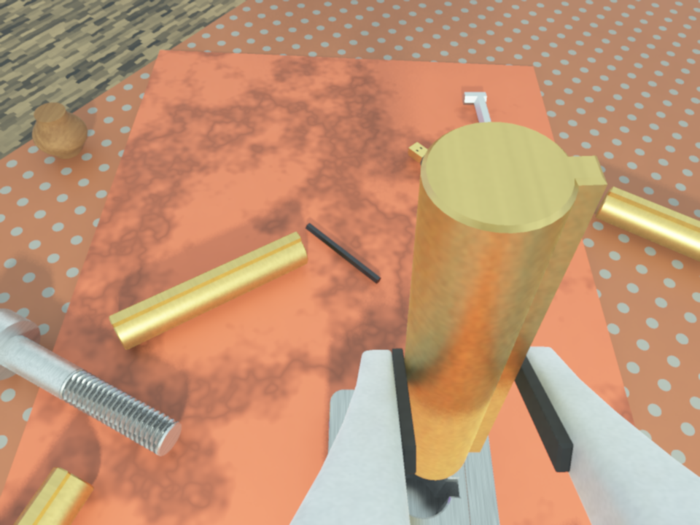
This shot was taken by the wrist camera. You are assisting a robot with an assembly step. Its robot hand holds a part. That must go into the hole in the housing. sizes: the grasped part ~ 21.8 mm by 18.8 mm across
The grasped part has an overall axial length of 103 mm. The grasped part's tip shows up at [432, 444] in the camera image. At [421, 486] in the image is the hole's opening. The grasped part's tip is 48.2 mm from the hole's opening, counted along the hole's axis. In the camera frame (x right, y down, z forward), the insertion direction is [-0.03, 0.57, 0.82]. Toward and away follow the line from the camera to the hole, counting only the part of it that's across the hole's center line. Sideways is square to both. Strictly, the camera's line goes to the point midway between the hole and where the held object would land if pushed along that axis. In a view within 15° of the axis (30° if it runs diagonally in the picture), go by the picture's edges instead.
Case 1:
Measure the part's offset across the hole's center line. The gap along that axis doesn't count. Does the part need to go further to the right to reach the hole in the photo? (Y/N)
Y

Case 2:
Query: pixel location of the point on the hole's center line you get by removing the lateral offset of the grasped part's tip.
[448, 442]

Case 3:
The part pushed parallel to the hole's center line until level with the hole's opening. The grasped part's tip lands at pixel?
[408, 488]

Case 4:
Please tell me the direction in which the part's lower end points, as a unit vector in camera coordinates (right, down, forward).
[0.05, 0.58, 0.81]

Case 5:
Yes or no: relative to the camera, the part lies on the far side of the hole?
No

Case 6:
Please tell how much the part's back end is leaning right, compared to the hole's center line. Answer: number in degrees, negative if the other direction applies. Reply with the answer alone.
-4

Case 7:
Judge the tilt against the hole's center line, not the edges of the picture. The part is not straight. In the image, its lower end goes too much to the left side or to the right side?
right

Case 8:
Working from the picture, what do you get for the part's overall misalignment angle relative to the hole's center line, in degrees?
5°
